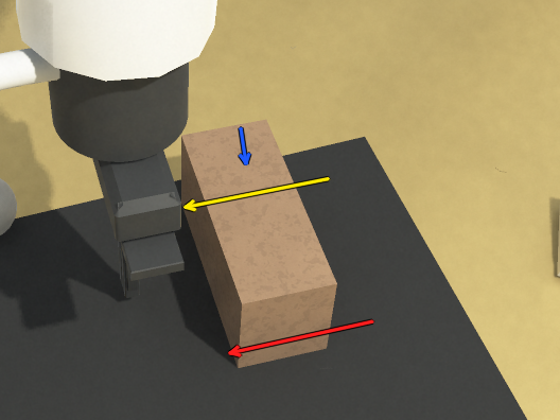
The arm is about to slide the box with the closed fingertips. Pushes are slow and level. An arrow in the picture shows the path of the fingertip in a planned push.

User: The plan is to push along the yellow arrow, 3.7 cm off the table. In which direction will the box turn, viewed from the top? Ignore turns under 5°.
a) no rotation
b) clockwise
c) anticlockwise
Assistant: c

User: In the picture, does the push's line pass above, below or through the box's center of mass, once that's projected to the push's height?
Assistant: Above it

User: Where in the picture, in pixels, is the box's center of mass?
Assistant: (252, 239)

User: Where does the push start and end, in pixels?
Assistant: From (328, 178) to (185, 207)
